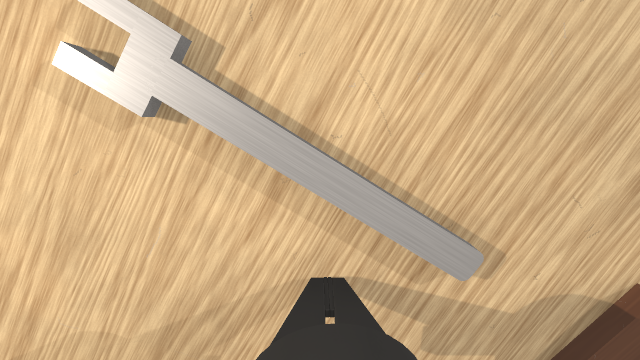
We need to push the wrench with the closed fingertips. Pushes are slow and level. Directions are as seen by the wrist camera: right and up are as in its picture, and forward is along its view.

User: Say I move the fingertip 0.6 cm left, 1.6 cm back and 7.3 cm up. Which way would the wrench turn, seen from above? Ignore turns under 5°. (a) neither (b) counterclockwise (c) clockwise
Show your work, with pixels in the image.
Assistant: The push goes from (327, 280) to (316, 147).
In the image, it goes mostly up.
The center of mass is at (276, 145).
The push's line passes right of the center of mass.
Pushing up, right of the center of mass, turns it counterclockwise.
Answer: b
